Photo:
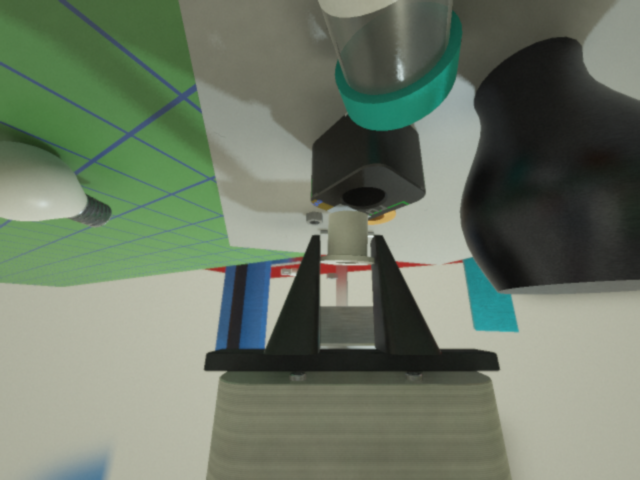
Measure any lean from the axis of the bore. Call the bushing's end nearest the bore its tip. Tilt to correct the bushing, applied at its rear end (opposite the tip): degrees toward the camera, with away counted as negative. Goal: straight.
7°
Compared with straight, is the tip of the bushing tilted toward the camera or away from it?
The tip is tilted 7° toward the camera.
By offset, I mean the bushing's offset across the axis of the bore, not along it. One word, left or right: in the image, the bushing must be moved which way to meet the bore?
right
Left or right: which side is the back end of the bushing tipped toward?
Left
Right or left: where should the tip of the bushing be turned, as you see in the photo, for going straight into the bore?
left
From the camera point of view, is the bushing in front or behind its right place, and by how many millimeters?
Behind, 2.2 mm
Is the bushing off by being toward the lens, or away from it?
Away from the lens, 2.2 mm.
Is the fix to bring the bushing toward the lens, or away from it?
Toward the lens, 2.2 mm.
